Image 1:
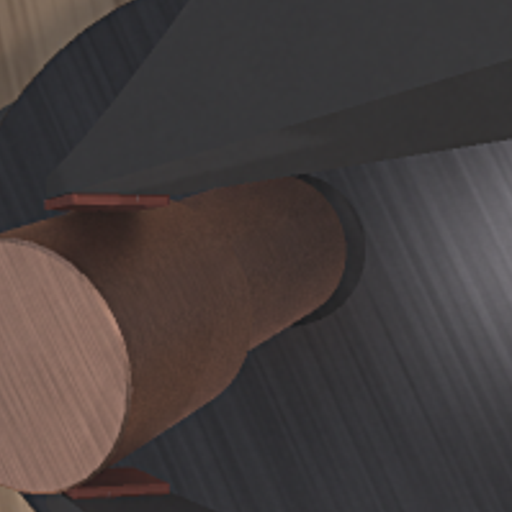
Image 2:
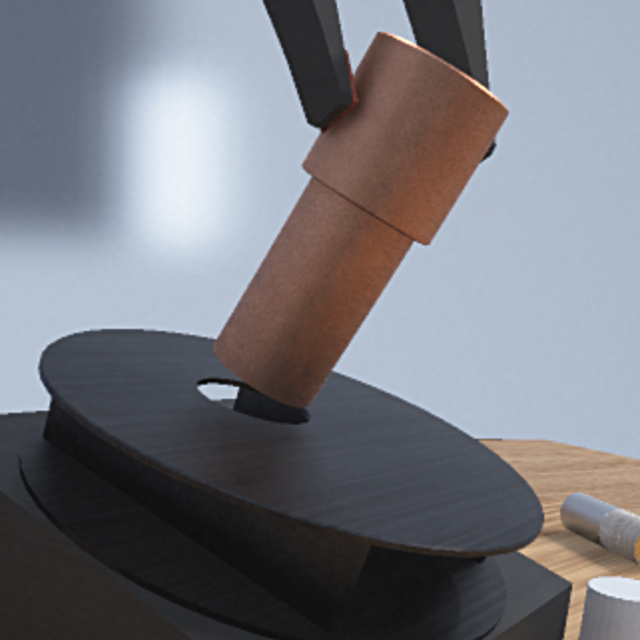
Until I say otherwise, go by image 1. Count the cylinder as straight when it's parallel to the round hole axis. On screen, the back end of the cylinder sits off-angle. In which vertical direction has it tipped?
Down
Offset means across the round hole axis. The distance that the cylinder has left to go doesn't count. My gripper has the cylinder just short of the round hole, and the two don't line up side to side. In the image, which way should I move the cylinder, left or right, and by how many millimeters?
Right, 0.9 mm
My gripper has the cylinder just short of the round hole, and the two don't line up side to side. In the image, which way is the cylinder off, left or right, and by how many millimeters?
Left, 0.9 mm
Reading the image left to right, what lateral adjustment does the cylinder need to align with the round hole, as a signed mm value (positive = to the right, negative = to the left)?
+0.9 mm
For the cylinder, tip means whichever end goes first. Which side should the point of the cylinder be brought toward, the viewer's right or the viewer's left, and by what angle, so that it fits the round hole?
The viewer's left, 10.6°
